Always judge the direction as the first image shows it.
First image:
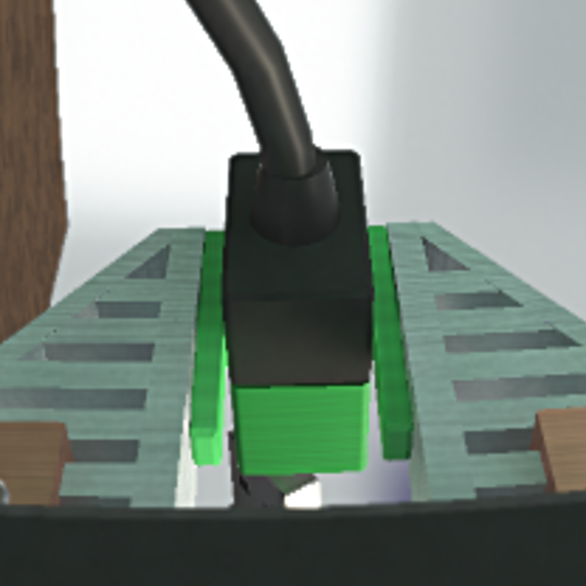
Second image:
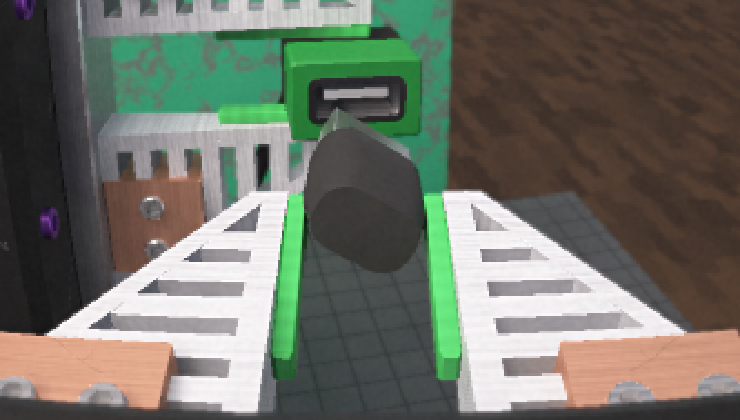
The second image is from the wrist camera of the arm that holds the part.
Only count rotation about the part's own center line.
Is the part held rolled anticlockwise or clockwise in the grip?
Anticlockwise

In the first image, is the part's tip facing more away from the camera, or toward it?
Toward

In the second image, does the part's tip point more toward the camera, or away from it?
Away

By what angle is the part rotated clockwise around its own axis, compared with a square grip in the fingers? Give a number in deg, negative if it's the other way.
-31
